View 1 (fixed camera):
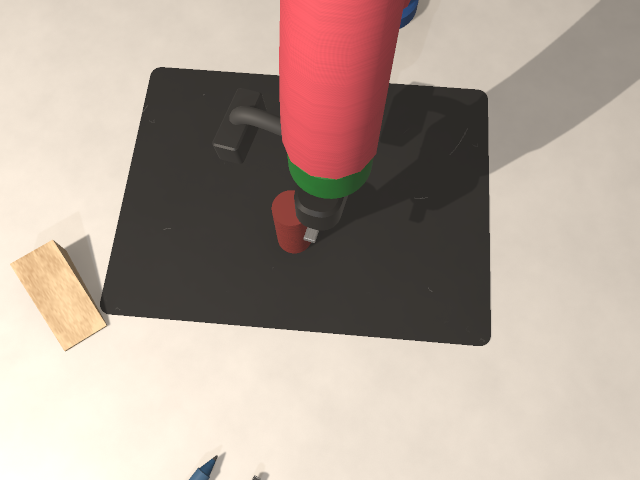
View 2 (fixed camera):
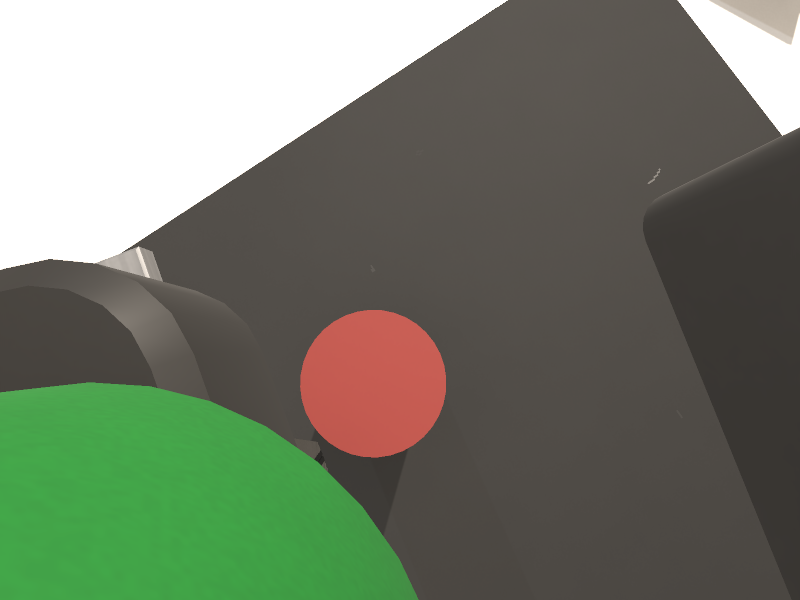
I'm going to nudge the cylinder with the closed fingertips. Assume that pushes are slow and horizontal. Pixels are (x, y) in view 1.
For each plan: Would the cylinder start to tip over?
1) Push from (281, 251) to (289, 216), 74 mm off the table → Yes
